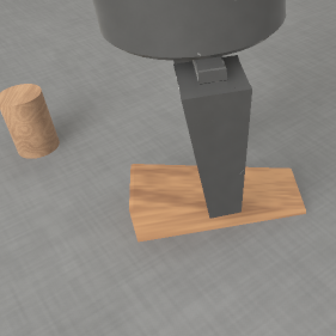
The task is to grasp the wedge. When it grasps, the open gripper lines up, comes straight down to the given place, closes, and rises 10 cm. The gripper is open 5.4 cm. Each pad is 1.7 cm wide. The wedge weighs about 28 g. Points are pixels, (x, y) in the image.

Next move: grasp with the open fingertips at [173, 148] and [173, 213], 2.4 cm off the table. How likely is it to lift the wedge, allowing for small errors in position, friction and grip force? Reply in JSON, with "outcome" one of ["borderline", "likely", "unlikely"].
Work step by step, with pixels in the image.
Way in: clear.
Between the pads: nothing. They close 0.3 cm short of it.
Answer: {"outcome": "unlikely"}
